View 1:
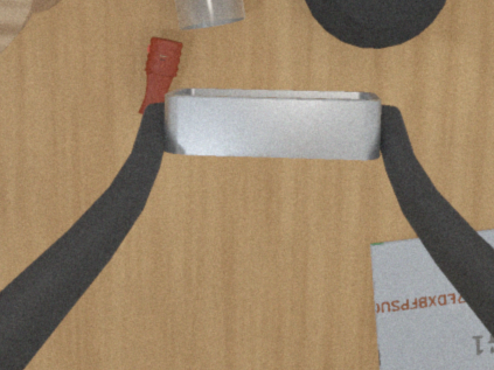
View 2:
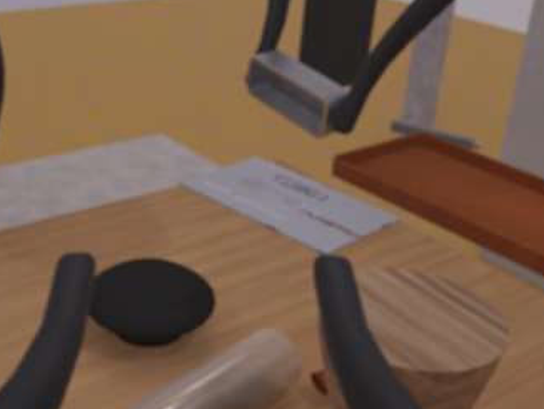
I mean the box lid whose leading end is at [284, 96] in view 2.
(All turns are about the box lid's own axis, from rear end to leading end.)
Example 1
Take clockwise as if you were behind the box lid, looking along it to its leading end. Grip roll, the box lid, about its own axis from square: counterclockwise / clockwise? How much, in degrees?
4.7 deg counterclockwise
